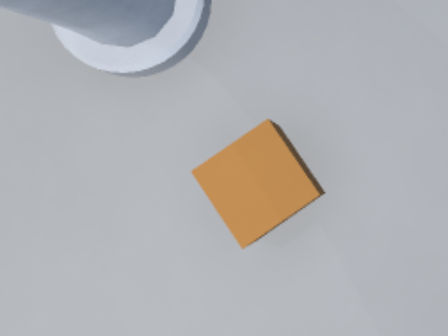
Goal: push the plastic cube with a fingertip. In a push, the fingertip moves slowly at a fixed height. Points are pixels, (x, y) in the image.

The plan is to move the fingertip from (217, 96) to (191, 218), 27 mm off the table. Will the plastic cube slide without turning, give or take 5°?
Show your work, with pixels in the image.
In the image, it goes mostly down.
The center of mass is at (262, 182).
The push's line passes left of the center of mass.
Pushing down, left of the center of mass, turns it counterclockwise.
Answer: No.
